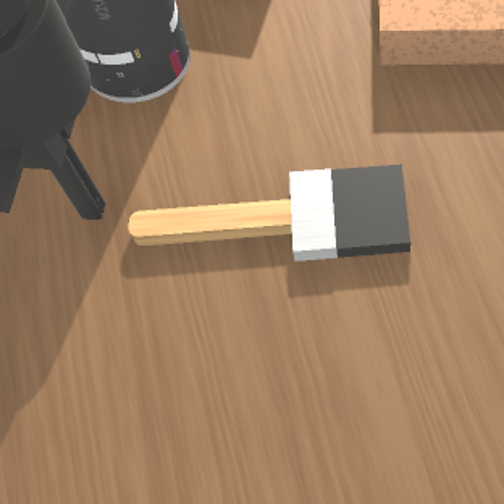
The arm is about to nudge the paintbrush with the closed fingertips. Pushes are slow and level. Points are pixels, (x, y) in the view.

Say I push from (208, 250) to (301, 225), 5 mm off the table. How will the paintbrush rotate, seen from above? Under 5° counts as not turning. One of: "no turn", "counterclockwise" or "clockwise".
no turn
